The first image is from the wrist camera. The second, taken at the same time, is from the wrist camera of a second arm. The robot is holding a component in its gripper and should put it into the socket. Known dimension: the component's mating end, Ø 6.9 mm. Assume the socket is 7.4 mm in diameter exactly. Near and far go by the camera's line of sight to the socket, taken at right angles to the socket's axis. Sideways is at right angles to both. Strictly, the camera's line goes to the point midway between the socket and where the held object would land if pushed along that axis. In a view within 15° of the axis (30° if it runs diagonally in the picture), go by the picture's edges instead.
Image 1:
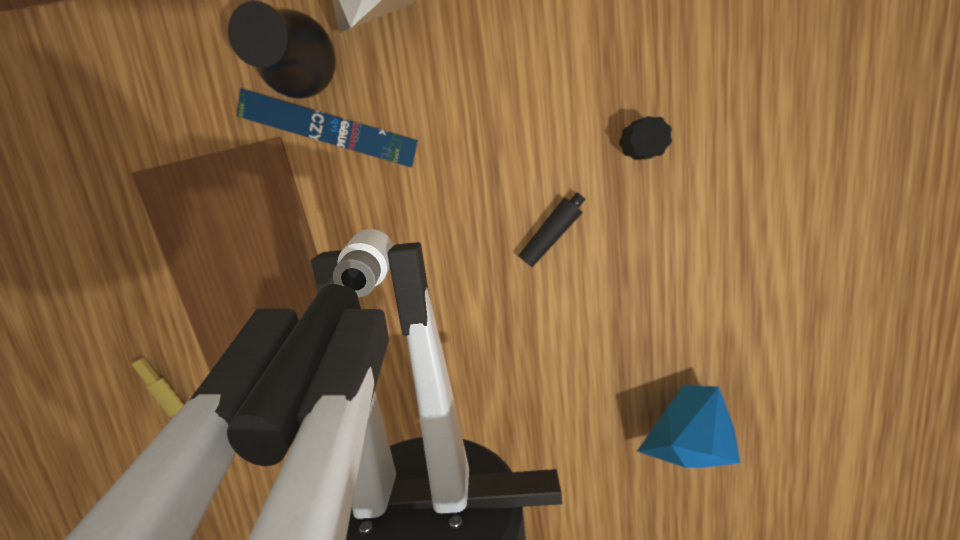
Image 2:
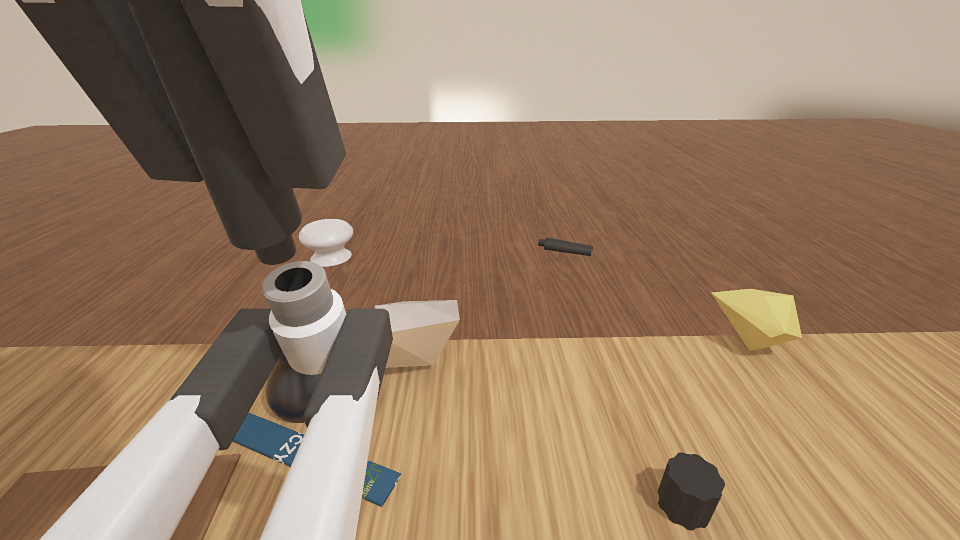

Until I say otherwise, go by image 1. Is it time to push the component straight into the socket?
Not yet. Shift the component 1 mm left and 1 mm towards the camera. Then push it straight in.
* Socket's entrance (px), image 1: (353, 279)
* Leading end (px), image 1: (345, 296)
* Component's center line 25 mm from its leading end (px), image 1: (313, 350)
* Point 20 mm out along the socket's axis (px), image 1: (330, 315)
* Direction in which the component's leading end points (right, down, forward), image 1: [0.00, -0.41, 0.91]
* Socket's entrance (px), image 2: (293, 279)
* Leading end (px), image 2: (277, 253)
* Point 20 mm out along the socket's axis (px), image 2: (259, 193)
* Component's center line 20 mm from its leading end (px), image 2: (239, 154)
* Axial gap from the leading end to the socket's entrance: 8 mm
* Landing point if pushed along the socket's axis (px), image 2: (290, 283)
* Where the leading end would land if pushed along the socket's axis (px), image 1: (354, 283)

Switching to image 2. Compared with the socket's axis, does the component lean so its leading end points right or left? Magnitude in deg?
1° left
